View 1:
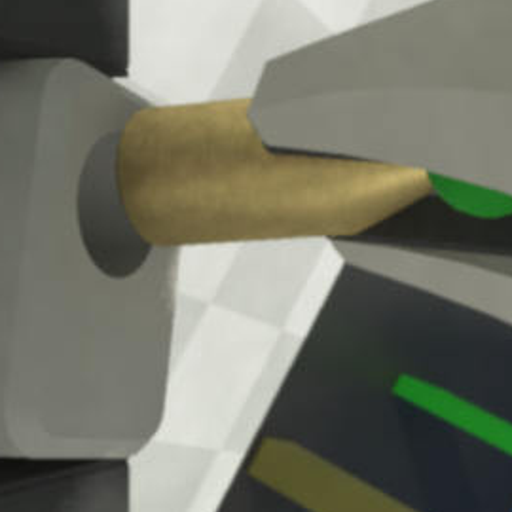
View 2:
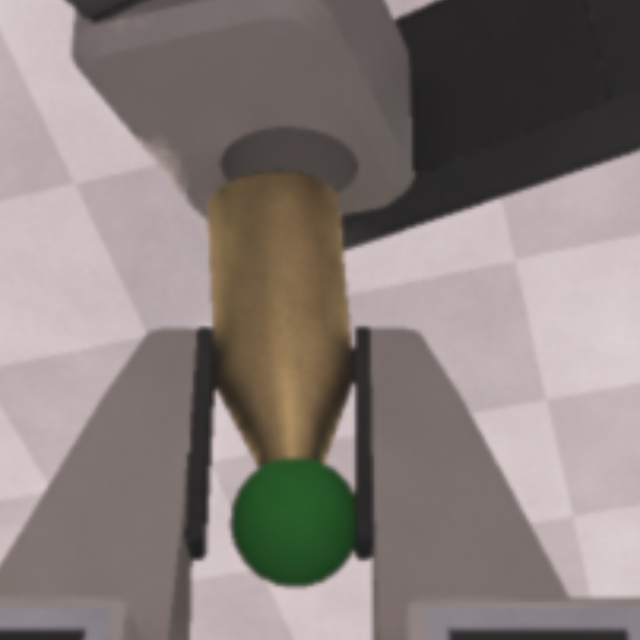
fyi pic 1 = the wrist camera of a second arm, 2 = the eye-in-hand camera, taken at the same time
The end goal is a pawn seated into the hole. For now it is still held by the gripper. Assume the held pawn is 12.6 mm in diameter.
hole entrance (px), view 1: [120, 205]
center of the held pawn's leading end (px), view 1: [155, 177]
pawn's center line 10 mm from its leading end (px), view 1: [255, 169]
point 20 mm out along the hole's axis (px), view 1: [336, 207]
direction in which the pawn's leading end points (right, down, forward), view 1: [-0.97, 0.06, 0.24]
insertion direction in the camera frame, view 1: [-0.98, -0.02, 0.18]
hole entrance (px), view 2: [289, 167]
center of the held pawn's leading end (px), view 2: [272, 201]
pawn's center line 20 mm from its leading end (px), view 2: [286, 396]
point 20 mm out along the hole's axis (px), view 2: [285, 362]
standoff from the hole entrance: 1.3 mm
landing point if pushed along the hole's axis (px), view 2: [273, 190]
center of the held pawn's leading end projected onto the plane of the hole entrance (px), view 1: [141, 177]
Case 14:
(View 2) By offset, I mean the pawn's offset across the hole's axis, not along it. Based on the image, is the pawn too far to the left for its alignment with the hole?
Yes
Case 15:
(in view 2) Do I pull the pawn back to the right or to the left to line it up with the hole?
right
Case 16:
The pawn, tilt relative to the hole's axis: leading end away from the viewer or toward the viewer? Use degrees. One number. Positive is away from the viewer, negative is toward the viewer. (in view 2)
-2
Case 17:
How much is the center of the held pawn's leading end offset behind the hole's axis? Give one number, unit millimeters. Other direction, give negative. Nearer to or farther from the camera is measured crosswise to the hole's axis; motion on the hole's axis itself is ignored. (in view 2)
4.0
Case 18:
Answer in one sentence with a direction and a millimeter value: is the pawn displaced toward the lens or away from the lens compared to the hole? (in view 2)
It is displaced 4.0 mm away from the lens.
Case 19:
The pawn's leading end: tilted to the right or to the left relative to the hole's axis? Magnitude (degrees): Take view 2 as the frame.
5° left
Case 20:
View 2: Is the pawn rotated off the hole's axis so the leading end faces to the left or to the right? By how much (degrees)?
5° left
